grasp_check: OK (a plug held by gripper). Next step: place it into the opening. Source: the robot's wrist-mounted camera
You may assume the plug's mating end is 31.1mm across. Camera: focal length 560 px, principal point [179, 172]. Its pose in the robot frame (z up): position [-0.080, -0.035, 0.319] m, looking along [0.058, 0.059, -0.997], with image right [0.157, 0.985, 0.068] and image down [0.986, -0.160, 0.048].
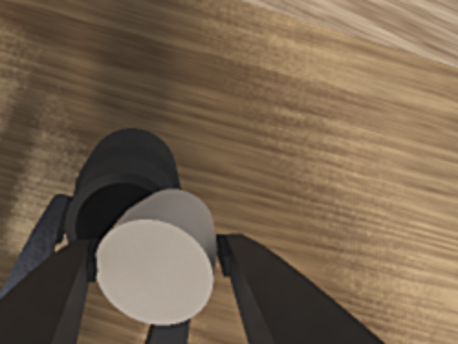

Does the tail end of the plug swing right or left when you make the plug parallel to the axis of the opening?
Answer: right
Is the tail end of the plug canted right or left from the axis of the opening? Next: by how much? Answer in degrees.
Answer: left, 14.0°
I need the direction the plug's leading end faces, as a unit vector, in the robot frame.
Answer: [-0.28, 0.31, -0.91]
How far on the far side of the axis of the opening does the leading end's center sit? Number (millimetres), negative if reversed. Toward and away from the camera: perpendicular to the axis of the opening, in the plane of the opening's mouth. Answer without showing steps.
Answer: -4.2
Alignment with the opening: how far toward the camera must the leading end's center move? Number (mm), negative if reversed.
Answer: -4.2
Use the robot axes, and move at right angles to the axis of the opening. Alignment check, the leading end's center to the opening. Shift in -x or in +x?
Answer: +x
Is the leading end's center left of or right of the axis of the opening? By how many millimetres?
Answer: right, 17.4 mm
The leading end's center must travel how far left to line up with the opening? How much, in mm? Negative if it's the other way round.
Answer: +17.4
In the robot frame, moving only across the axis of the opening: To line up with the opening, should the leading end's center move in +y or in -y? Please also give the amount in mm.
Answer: -y, 17.8 mm
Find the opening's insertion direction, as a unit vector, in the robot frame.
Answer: [-0.15, 0.04, -0.99]
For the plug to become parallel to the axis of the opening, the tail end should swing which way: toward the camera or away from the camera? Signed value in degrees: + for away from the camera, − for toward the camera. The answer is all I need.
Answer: -11.1
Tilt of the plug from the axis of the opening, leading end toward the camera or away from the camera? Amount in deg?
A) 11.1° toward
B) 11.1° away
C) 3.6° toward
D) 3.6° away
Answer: A
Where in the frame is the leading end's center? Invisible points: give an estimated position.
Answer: [175, 224]
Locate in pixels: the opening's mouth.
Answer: [122, 228]
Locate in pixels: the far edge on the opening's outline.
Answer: [122, 272]
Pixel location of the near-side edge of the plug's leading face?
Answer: [175, 189]
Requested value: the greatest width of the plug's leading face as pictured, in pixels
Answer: 76 px
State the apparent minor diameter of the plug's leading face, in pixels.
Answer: 66 px
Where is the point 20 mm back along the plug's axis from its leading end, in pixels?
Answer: [161, 255]
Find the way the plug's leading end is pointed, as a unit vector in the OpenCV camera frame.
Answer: [0.20, -0.37, 0.91]
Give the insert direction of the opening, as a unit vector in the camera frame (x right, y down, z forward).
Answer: [-0.05, -0.20, 0.98]
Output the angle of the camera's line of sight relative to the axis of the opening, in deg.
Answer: 17.5°
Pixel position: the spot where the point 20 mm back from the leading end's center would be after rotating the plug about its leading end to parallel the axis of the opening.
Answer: [178, 244]
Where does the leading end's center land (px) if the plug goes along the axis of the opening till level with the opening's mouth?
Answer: [174, 217]
